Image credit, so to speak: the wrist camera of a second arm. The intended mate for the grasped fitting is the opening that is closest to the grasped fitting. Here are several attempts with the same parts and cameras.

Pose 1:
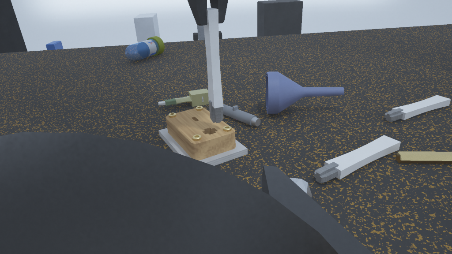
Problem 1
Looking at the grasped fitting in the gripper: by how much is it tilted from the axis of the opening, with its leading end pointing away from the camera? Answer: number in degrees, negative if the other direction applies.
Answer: 0
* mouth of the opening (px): (209, 131)
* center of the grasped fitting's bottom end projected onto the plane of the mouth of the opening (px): (217, 130)
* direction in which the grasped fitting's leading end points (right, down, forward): [0.04, 0.90, 0.44]

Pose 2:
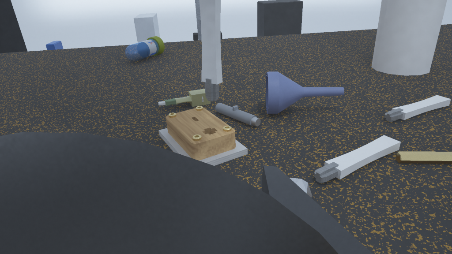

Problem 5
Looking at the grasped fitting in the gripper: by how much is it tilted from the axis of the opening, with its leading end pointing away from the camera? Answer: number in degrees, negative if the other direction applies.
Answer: -1
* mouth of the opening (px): (209, 131)
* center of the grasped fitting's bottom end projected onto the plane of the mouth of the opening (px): (214, 129)
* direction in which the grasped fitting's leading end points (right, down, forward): [0.00, 0.91, 0.42]

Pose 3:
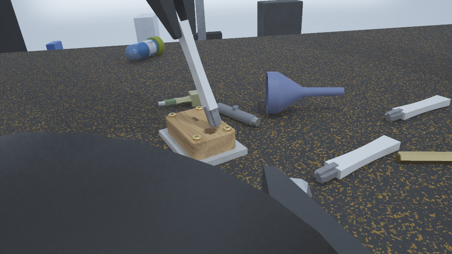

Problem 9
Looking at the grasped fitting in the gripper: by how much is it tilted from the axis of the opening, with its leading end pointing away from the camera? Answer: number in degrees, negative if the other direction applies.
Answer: -15
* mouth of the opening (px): (209, 131)
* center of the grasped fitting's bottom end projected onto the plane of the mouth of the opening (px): (216, 128)
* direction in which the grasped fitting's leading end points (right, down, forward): [0.32, 0.93, 0.19]
